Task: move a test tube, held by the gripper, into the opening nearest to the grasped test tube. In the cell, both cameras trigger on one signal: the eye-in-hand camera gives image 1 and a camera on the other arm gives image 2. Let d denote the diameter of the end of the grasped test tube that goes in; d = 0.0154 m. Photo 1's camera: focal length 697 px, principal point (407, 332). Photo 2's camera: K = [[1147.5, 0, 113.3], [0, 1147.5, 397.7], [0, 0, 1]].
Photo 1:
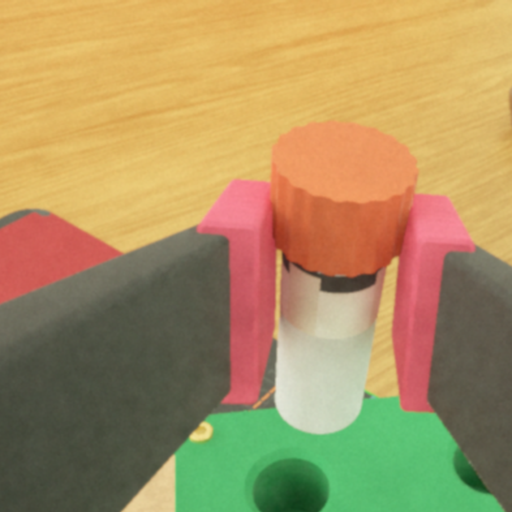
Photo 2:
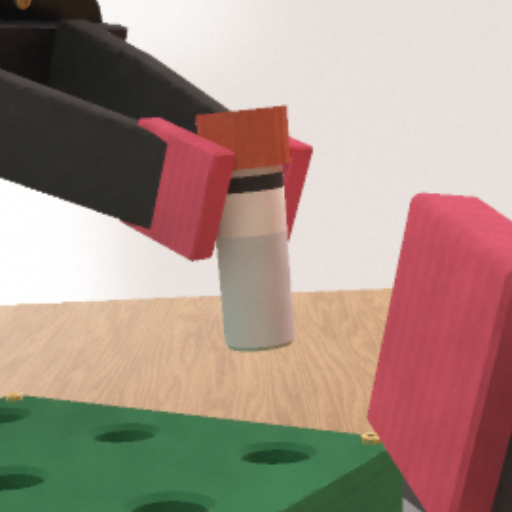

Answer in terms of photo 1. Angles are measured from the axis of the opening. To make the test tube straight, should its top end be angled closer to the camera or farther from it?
It should be angled farther from the camera.
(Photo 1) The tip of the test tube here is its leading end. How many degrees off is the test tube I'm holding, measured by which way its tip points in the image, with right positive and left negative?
-3°
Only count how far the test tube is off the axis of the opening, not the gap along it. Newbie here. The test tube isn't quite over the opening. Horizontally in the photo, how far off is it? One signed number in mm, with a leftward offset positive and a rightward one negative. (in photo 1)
-4.8 mm
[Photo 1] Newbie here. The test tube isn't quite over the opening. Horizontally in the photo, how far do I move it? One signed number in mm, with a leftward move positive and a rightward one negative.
+4.8 mm
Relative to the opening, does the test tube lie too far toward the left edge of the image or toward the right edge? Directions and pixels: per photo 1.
It lies too far toward the right edge.
